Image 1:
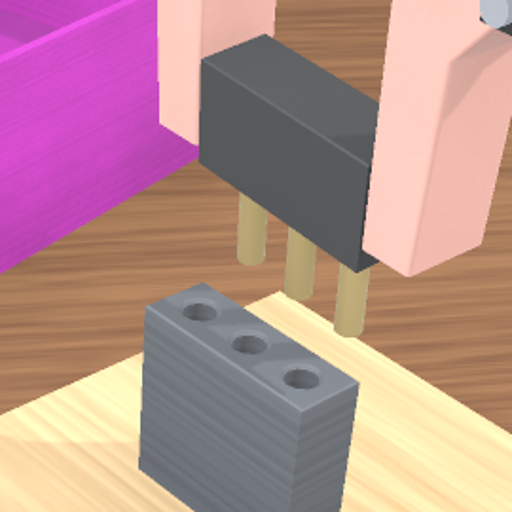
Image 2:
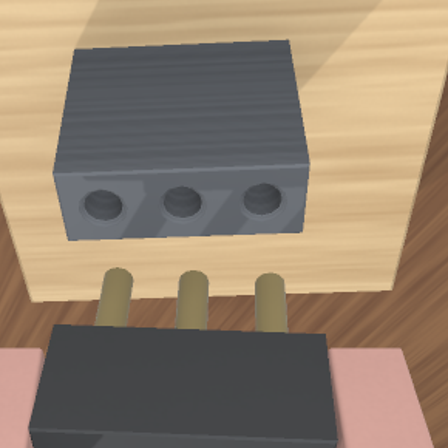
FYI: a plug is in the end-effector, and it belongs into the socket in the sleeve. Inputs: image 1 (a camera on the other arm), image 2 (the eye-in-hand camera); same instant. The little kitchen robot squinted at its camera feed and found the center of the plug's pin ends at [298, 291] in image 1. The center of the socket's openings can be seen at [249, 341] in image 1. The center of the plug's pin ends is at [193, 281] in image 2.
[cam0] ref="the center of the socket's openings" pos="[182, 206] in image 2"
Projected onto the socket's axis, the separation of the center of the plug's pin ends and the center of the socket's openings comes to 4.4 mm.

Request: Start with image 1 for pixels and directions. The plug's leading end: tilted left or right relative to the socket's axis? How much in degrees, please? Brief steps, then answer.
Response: Leading end at [298, 291]
30 mm back along its center line: [311, 131]
If it were straight, that would be at [317, 122]
The difference has a component of 5.8 px left
At about 6.64 px/mm, that's 5.8 / 6.64 = 0.9 mm
Its tail end leans asin(0.9 / 30) = 2° that way, so its leading end points right
=> Right, 2°

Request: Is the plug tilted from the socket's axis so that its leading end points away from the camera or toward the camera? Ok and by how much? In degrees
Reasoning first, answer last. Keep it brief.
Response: If it were straight, the plug would be seen about 59° from end-on
It's seen about 53° from end-on
Its tail end leans 59 - 53 = 6° toward the camera, so its leading end points away from the camera
=> Away, 6°

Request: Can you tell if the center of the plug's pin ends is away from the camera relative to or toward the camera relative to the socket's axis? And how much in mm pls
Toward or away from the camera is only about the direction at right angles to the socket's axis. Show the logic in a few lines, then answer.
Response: Image 1: leading end at [298, 291], socket at [249, 341]
Image 2: leading end at [193, 281], socket at [182, 206]
Let g be the gap along the axis, d the offset away from image 1's camera, and s the offset to the right in image 1
s ≈ 7.0 mm
In image 1 it looks 8.8 mm out along the axis: 0.83 g + 0.55 d - 0.01 s = 8.8
In image 2 it looks 1.8 mm across the axis (right is positive): 0.71 d - 0.7 s = 1.8
Solving: g = 4.4 mm, d = 9.4 mm
=> Away, 9.4 mm

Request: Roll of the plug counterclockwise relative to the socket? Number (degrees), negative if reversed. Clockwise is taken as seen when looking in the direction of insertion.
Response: -3
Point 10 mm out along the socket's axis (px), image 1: [254, 288]
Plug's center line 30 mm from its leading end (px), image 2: [184, 430]
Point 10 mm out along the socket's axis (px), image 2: [182, 252]
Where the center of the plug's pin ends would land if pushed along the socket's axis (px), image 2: [193, 262]
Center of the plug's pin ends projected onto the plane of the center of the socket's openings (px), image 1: [295, 314]

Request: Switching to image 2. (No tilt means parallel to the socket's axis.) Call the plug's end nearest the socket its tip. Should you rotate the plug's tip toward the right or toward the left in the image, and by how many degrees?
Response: Toward the left, 3°

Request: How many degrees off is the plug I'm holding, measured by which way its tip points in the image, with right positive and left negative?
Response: 3°

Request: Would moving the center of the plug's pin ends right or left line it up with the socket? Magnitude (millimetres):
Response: Left, 1.7 mm

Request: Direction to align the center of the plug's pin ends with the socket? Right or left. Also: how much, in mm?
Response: Left, 1.7 mm
